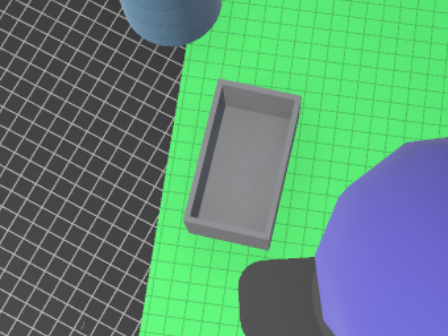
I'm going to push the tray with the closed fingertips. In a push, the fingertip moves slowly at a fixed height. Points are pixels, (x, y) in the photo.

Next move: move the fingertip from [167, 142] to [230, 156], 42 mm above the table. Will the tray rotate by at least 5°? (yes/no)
no
